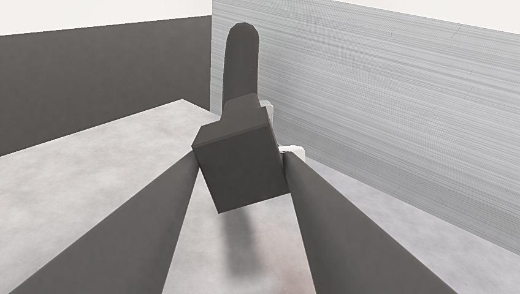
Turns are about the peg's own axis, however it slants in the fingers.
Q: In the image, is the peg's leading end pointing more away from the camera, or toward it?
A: away

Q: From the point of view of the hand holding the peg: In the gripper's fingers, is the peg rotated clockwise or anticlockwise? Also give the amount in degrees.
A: 19° anticlockwise

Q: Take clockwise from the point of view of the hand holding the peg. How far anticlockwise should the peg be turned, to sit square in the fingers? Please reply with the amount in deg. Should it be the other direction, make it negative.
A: -19
